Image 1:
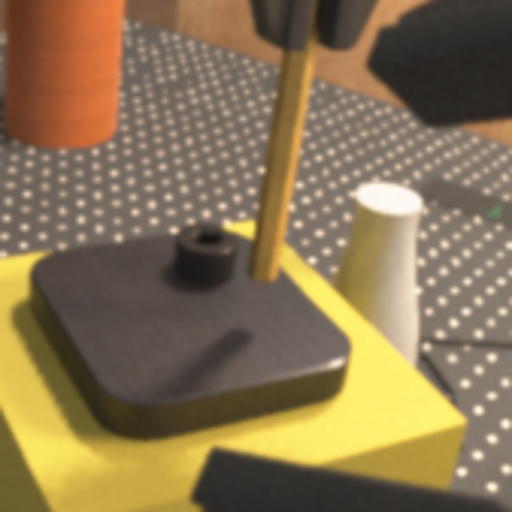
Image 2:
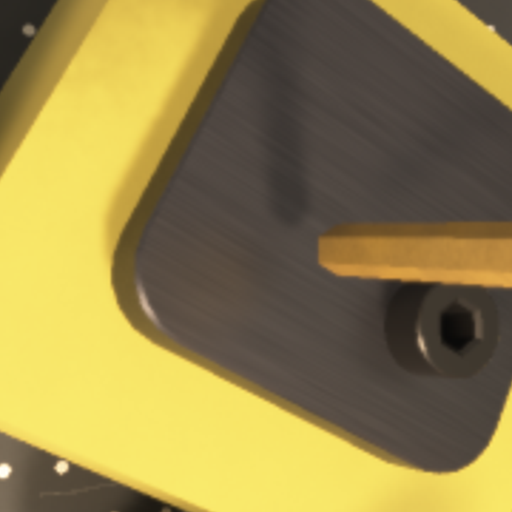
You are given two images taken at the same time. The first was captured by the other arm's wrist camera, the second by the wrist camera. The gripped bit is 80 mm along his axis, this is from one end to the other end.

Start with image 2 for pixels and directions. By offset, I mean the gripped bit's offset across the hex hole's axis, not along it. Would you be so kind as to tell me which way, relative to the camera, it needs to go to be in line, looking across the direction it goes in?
Away from the camera
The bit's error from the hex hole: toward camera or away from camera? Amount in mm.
Toward camera, 24.1 mm.
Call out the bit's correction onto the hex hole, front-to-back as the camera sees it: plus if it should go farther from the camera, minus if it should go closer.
+24.1 mm
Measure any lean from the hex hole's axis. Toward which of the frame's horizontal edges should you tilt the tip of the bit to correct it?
Toward the bottom edge
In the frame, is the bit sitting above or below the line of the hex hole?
Above
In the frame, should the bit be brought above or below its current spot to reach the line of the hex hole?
Below
